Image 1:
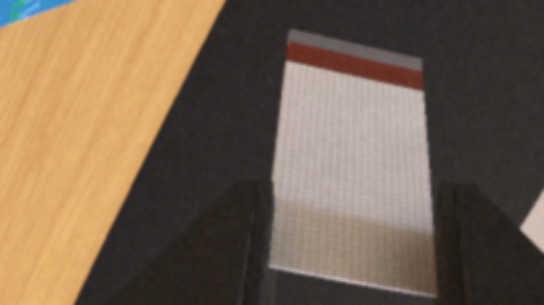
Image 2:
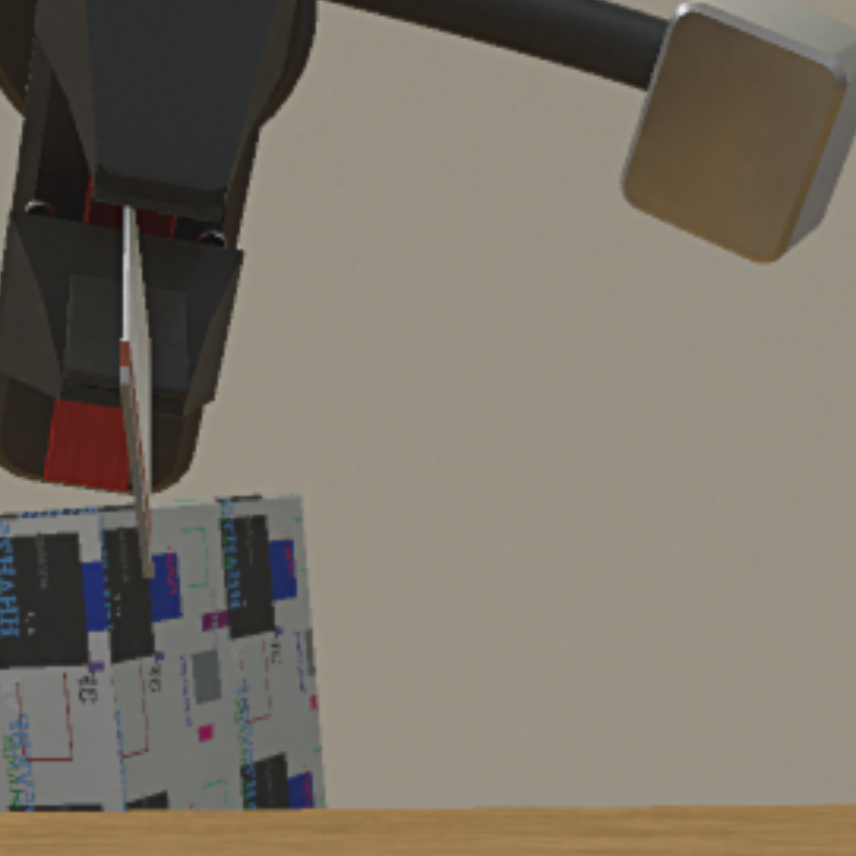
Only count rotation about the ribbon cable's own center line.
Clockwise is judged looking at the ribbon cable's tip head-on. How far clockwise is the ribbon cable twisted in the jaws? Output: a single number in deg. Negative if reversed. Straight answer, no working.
-14.9

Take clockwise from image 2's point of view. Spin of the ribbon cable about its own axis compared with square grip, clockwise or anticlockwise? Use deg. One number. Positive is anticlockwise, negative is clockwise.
+14.9
